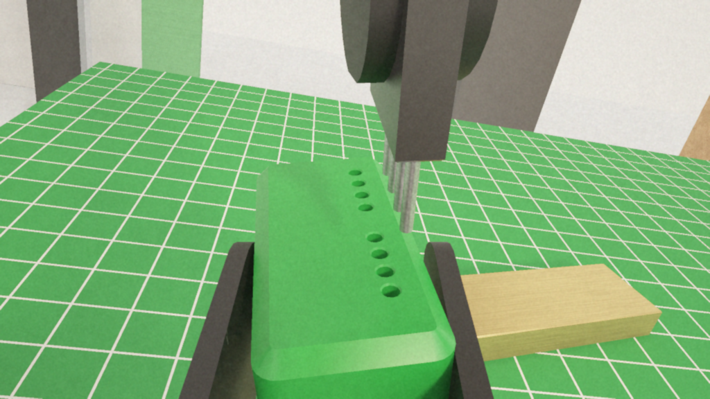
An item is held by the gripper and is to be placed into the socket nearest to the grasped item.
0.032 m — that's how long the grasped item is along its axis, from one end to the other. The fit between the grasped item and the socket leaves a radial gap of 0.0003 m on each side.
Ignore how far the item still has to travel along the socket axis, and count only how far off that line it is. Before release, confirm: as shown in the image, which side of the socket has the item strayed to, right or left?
Right
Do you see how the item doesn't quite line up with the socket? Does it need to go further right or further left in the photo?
It needs to go further left.
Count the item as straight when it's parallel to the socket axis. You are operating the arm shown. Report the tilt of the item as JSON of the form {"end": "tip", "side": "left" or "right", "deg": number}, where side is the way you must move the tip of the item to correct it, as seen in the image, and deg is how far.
{"end": "tip", "side": "right", "deg": 2.7}
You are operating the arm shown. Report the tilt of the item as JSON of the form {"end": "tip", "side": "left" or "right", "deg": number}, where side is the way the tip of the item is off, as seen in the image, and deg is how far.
{"end": "tip", "side": "left", "deg": 2.7}
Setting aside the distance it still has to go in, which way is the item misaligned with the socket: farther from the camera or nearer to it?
Nearer
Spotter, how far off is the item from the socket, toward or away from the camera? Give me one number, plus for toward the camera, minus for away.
+1.6 mm
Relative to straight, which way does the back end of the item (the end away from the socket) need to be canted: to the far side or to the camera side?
Far side
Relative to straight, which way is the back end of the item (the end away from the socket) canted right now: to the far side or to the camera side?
Camera side
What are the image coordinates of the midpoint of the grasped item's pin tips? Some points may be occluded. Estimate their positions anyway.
(396, 198)
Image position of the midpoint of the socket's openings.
(382, 261)
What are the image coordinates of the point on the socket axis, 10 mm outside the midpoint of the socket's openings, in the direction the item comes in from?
(383, 190)
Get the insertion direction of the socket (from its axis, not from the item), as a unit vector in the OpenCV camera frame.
[0.01, 0.85, 0.52]
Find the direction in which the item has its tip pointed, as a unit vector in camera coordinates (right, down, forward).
[-0.03, 0.81, 0.58]
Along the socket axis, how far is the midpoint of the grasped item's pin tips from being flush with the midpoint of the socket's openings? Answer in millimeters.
9.9 mm
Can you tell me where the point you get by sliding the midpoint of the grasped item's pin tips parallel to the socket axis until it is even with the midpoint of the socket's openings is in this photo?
(394, 270)
